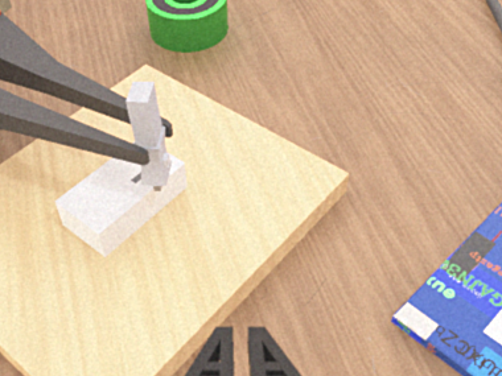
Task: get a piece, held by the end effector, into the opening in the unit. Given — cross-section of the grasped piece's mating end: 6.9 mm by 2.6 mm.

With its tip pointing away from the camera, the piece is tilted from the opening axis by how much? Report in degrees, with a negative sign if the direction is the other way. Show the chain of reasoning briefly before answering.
If it were straight, the piece would be seen about 43° from end-on
It's seen about 45° from end-on
Its top leans 45 - 43 = 2° away from the camera, so its tip points towards the camera
Final answer: -2
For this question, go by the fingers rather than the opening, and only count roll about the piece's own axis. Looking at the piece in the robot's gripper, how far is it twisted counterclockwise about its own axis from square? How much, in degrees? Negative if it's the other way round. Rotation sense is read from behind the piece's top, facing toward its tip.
23
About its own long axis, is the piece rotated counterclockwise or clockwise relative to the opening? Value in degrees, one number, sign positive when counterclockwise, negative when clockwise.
34
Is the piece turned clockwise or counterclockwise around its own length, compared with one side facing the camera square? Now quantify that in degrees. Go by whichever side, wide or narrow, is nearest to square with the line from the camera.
Clockwise, 19 degrees
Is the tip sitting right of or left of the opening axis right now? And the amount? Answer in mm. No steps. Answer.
Right, 6.9 mm
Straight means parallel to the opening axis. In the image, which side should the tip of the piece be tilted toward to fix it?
Left
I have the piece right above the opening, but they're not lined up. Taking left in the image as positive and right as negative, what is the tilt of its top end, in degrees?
2°
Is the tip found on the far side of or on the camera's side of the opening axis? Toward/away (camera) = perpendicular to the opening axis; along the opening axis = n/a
Camera's side
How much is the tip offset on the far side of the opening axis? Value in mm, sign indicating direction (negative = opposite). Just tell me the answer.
-8.9
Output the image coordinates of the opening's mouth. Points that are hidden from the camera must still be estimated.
(139, 176)
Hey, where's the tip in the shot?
(159, 185)
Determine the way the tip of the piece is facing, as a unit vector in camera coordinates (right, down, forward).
[0.07, 0.71, 0.70]
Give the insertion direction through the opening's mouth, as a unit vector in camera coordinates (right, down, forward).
[0.04, 0.69, 0.72]
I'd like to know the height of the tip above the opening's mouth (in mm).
2.8 mm
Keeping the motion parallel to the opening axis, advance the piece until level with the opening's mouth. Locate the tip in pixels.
(160, 189)
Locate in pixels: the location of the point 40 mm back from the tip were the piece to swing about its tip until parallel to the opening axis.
(146, 106)
